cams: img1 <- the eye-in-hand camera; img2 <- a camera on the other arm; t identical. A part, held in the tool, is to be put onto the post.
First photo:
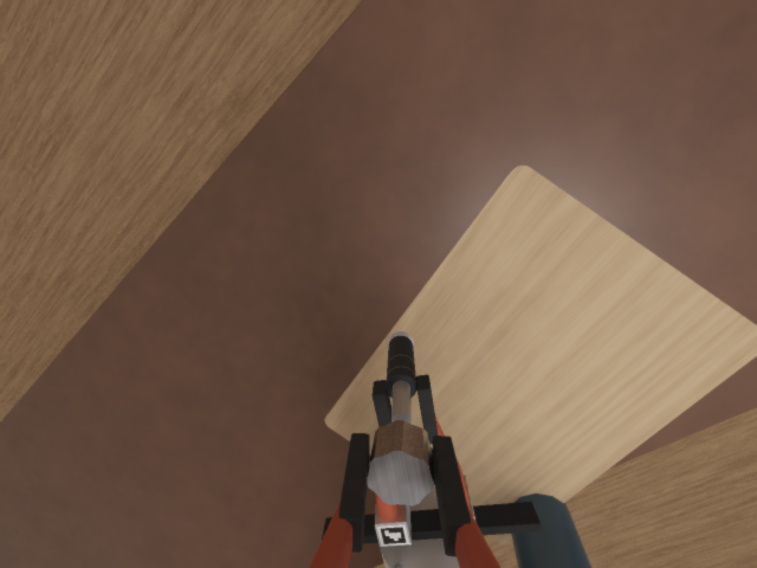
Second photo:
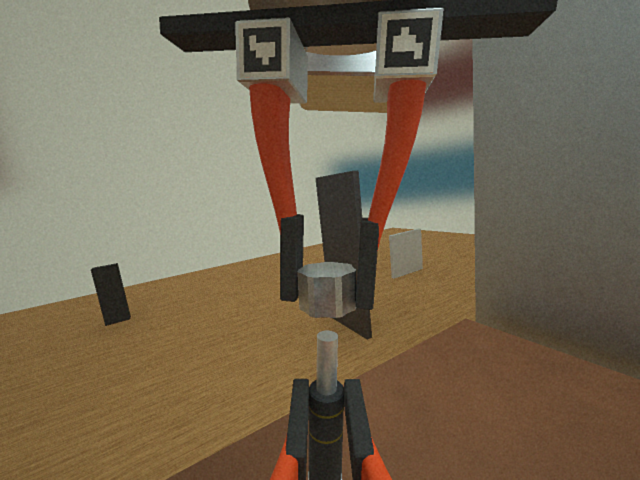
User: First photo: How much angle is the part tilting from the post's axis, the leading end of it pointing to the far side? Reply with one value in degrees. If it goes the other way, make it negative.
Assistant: 1
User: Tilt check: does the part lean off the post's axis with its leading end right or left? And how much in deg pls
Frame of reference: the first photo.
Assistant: right, 3°
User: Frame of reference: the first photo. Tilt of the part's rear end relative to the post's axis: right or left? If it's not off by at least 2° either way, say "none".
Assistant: left
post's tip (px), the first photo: (401, 422)
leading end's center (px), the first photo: (401, 445)
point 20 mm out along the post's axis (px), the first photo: (402, 461)
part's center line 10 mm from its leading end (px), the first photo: (400, 467)
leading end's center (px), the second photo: (327, 306)
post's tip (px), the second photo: (327, 335)
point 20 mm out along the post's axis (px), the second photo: (328, 287)
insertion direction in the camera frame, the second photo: [-0.01, 0.98, 0.19]
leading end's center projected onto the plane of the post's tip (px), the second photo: (327, 335)
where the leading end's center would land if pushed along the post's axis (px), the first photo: (401, 422)
